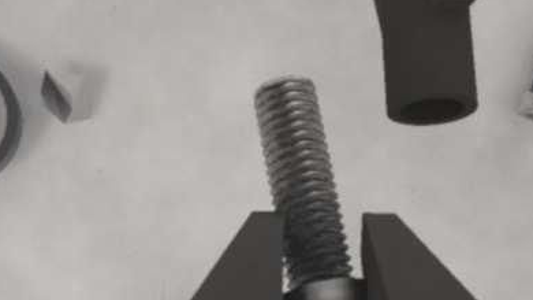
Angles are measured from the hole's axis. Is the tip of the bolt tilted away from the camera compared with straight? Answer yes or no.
yes
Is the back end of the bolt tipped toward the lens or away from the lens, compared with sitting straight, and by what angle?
Toward the lens, 4°
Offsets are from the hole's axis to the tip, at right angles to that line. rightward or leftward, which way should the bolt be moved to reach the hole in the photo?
rightward
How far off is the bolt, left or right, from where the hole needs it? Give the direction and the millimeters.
24 mm left
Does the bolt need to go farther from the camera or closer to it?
Farther from the camera, by 18 mm.
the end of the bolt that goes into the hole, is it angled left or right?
left
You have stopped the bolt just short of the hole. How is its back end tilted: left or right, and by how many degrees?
Right, 9°
